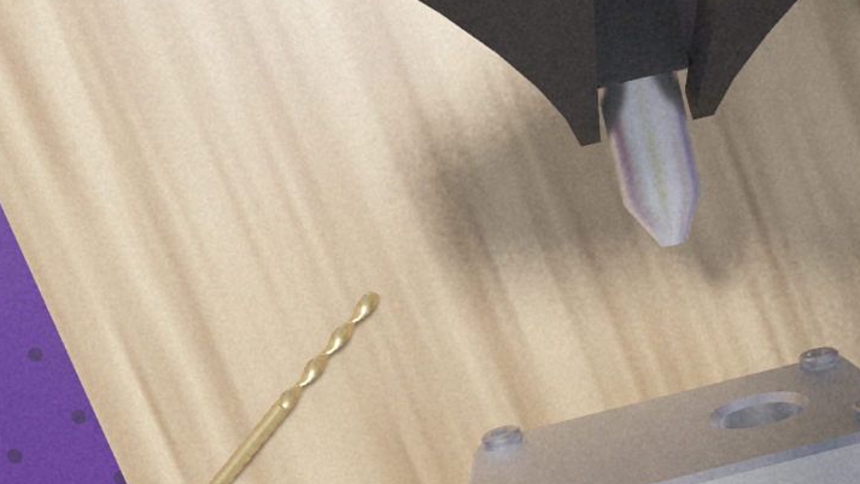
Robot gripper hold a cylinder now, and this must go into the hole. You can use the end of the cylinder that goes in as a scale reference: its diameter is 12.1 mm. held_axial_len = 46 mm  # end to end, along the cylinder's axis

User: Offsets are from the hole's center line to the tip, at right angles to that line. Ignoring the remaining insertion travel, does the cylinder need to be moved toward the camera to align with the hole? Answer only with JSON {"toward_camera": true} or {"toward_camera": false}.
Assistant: {"toward_camera": false}
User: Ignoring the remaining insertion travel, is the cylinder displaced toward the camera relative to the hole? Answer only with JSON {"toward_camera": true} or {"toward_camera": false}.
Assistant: {"toward_camera": true}
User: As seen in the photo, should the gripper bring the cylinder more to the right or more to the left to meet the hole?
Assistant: It should bring it more to the right.
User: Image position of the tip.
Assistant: [674, 243]
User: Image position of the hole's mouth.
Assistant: [758, 409]
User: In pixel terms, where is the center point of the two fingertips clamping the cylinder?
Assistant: [642, 117]
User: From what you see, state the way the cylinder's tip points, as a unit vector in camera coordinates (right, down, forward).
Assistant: [0.23, 0.97, 0.10]
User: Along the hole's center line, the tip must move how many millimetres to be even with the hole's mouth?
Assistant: 29.1 mm
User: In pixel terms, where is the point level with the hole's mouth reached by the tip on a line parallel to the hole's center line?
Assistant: [716, 428]
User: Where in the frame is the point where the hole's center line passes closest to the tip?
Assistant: [717, 228]
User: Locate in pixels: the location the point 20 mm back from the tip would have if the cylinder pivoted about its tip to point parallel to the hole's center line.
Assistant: [643, 111]
